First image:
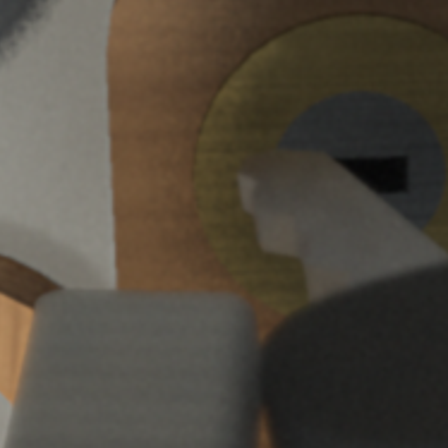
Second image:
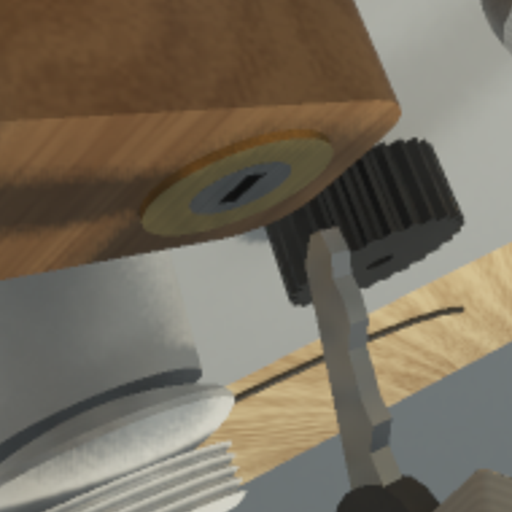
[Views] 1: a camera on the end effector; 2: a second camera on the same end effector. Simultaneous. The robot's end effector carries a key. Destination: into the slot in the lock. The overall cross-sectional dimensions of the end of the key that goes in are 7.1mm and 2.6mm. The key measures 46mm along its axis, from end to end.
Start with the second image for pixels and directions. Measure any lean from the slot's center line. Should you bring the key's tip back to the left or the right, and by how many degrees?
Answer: The left, 8°
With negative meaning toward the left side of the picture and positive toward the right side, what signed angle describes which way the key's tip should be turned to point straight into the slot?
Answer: -8°
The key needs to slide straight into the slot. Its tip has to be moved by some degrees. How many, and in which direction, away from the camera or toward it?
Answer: 11 degrees, away from the camera.
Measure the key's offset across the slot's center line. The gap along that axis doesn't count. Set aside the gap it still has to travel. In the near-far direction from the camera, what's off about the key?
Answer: It's too near the camera.
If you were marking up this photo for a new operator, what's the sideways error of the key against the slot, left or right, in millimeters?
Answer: Right, 8 mm
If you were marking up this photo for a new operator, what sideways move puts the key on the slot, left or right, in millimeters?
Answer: Left, 8 mm
